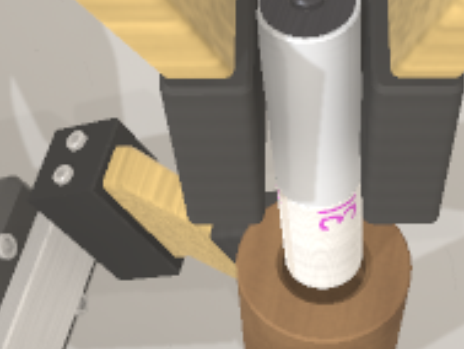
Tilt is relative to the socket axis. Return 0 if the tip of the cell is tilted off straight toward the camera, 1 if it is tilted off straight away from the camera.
0

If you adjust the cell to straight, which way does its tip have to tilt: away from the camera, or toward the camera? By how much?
Away from the camera, 3 degrees

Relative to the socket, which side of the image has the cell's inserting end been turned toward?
Right

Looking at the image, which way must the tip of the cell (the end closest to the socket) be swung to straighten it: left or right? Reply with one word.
left
